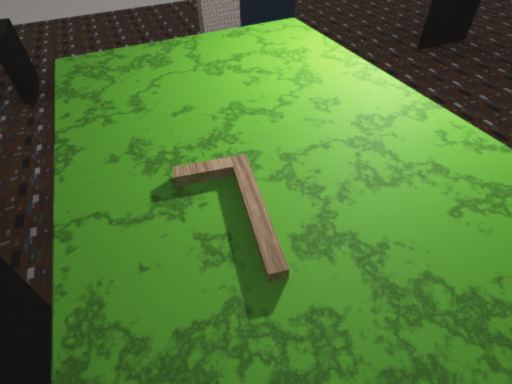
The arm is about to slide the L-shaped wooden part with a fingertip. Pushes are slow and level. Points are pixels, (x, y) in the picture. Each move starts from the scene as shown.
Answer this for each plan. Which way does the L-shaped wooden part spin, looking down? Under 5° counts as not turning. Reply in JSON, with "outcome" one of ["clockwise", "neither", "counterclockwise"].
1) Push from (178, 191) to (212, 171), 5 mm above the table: {"outcome": "clockwise"}
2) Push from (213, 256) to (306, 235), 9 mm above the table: {"outcome": "counterclockwise"}
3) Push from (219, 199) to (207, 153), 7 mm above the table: {"outcome": "clockwise"}
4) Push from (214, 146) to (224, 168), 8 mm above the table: {"outcome": "neither"}
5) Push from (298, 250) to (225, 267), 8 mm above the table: {"outcome": "clockwise"}
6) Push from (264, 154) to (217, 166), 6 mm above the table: {"outcome": "counterclockwise"}
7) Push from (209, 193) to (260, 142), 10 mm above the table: {"outcome": "clockwise"}
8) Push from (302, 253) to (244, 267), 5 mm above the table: {"outcome": "clockwise"}
